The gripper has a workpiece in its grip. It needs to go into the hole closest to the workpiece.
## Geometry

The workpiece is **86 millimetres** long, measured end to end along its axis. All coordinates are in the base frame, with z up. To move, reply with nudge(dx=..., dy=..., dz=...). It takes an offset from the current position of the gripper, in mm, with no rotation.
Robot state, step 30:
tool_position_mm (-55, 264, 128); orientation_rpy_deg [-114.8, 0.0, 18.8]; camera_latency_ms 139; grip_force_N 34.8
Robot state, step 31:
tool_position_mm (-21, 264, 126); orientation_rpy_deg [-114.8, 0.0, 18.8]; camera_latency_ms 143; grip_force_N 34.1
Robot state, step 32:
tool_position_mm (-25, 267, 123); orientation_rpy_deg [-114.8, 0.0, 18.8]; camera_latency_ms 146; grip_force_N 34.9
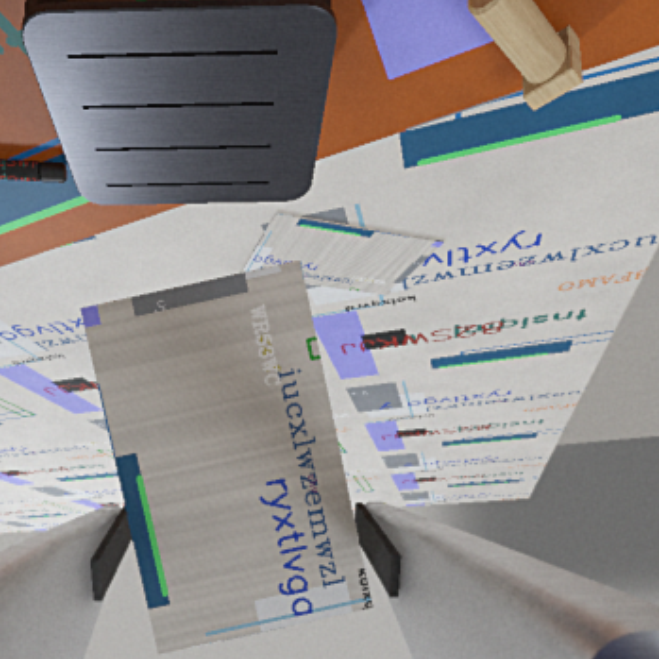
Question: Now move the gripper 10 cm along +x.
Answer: nudge(dx=100, dy=0, dz=0)
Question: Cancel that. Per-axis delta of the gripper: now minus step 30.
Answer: (30, 3, -5)
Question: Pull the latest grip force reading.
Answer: 34.9 N
